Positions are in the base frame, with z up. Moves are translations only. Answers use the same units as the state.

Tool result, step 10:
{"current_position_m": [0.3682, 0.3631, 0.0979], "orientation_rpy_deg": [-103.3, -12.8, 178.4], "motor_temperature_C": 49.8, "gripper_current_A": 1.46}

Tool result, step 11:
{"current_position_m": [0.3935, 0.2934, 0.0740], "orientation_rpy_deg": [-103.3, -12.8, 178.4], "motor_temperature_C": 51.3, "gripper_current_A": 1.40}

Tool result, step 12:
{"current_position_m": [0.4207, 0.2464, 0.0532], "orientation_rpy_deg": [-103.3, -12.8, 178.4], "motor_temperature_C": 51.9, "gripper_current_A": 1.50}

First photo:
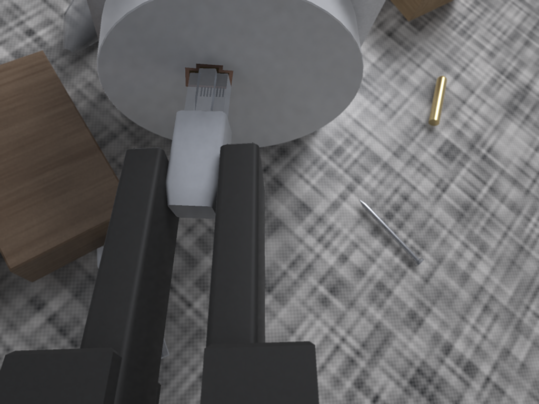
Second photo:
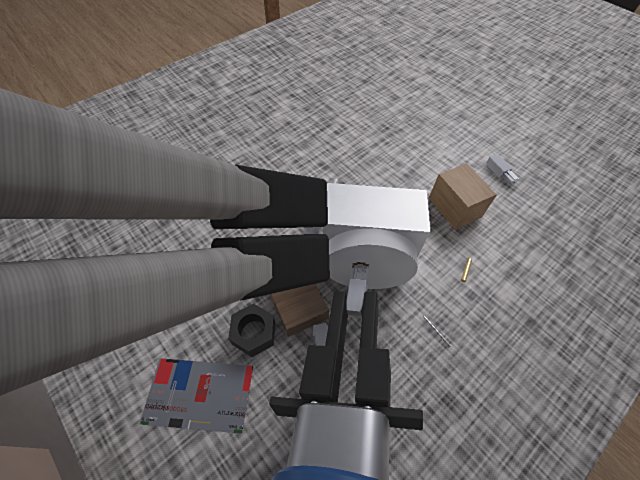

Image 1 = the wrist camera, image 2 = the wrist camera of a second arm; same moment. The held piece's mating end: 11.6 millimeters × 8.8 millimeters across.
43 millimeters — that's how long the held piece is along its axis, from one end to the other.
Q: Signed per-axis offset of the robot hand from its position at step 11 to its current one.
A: [0.0272, -0.0470, -0.0208]
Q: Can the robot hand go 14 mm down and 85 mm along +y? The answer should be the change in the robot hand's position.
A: [0.0000, 0.0850, -0.0140]
